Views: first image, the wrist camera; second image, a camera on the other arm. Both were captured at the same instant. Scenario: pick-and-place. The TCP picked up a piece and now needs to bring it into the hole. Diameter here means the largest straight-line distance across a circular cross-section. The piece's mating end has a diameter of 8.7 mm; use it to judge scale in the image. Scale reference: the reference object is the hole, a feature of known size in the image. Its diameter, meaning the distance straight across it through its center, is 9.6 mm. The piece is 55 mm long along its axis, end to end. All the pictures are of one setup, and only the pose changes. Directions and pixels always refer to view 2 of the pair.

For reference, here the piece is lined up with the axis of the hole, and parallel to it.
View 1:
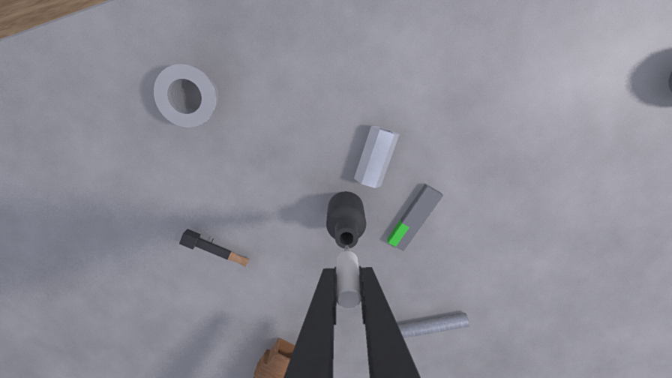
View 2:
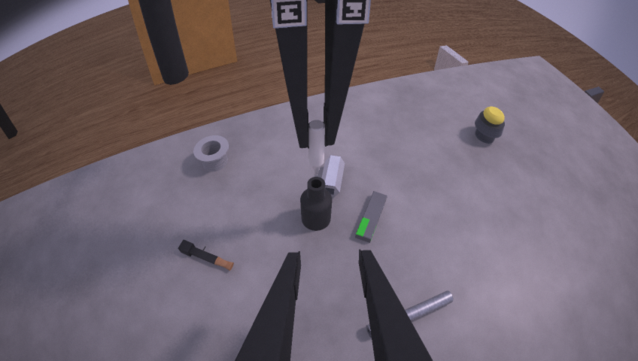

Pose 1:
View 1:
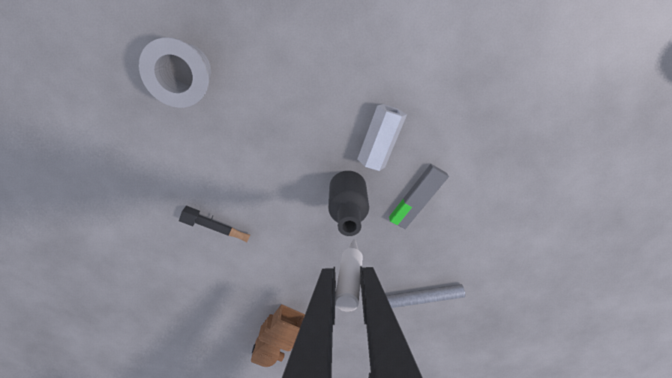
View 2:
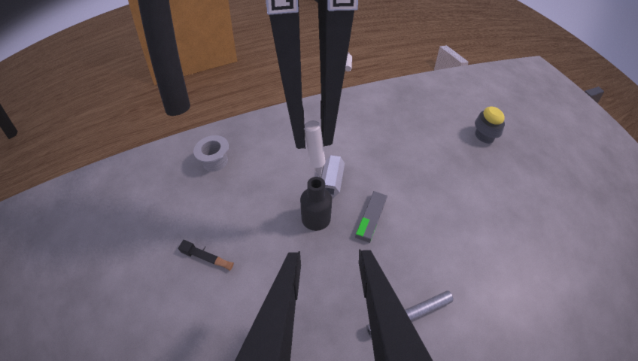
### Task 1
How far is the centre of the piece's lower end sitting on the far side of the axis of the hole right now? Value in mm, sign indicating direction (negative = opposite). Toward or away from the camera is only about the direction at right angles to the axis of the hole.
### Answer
-2

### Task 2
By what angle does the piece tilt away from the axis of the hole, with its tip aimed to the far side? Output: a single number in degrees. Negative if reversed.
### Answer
-2
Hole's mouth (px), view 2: (316, 183)
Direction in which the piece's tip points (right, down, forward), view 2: [0.11, 0.65, 0.75]

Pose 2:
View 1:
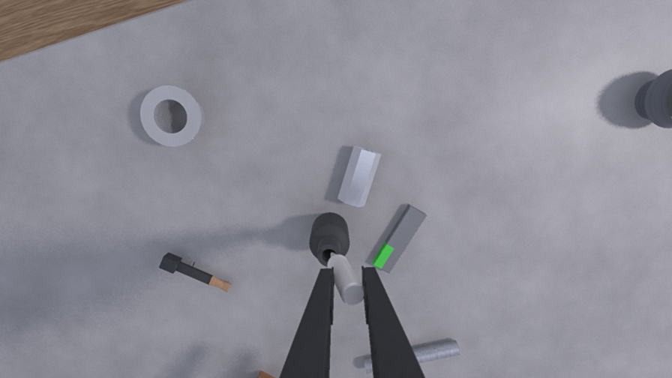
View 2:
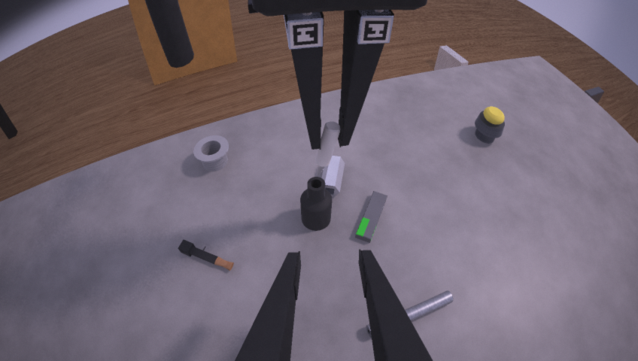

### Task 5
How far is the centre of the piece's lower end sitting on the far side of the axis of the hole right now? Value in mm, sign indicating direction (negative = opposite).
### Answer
4

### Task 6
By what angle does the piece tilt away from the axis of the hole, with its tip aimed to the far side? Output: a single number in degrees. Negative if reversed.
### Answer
-2
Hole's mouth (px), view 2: (316, 183)
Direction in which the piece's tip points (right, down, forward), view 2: [-0.20, 0.64, 0.74]

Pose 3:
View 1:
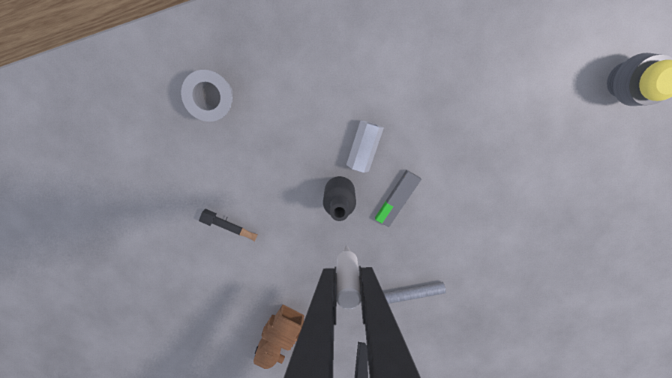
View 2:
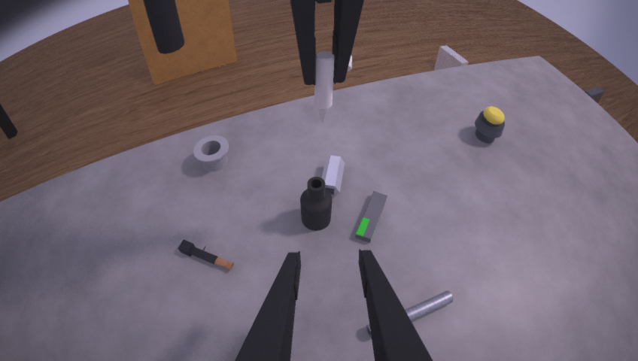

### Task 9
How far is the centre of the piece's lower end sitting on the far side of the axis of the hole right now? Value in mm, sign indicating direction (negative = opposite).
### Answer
4

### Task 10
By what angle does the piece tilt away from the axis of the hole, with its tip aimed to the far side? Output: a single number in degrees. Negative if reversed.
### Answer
0
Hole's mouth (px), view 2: (316, 183)
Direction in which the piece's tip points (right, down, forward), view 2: [-0.02, 0.64, 0.77]

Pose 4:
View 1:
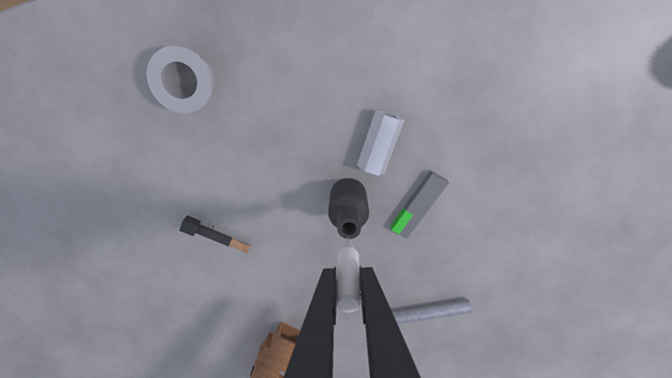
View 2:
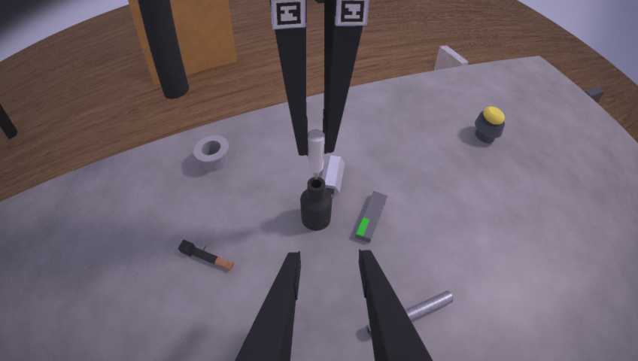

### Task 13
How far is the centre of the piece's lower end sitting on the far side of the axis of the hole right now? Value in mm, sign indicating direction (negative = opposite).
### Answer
-2

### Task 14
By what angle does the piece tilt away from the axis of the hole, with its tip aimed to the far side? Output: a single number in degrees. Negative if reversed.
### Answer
6
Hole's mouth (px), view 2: (316, 183)
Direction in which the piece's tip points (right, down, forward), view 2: [-0.01, 0.56, 0.83]

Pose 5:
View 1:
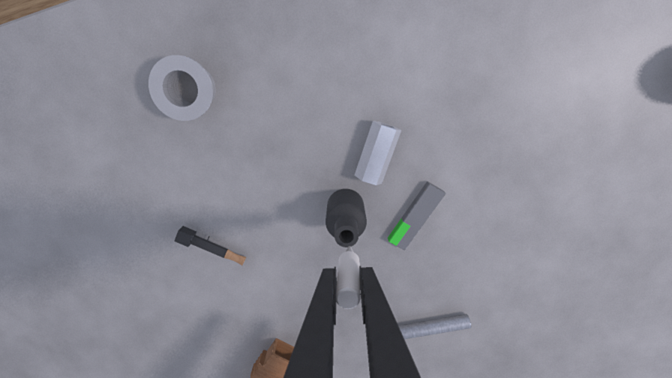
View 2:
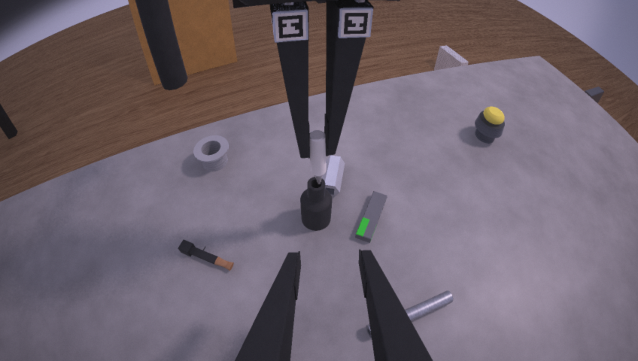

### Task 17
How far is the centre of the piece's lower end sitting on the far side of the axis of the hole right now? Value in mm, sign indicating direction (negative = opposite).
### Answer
-4

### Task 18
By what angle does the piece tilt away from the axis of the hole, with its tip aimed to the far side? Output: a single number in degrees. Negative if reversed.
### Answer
0
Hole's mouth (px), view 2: (316, 183)
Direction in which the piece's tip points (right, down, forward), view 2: [0.03, 0.64, 0.77]
